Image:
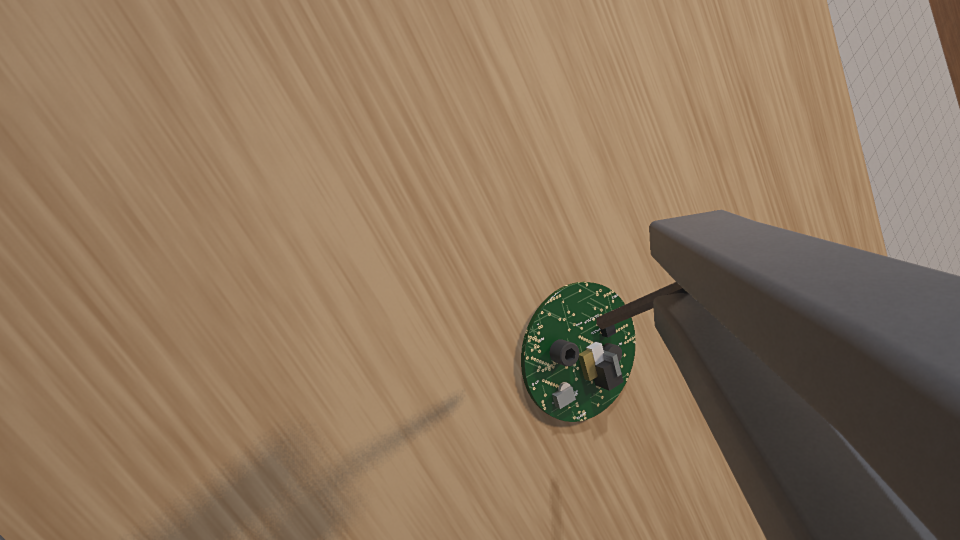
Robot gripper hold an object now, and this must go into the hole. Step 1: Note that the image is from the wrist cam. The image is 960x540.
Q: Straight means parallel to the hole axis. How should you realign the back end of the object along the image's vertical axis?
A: Tilt it down
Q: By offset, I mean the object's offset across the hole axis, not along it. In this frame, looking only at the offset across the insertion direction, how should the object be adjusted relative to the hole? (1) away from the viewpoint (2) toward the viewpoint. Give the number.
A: 1
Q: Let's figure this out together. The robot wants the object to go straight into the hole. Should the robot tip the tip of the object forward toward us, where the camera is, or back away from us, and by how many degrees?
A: Forward toward us, 9 degrees.
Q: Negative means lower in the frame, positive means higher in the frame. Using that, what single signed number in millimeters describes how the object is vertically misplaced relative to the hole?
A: +13.4 mm
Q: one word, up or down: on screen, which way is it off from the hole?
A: up
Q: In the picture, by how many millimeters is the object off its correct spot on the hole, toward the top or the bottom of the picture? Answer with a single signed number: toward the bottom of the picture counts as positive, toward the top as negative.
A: -13.4 mm
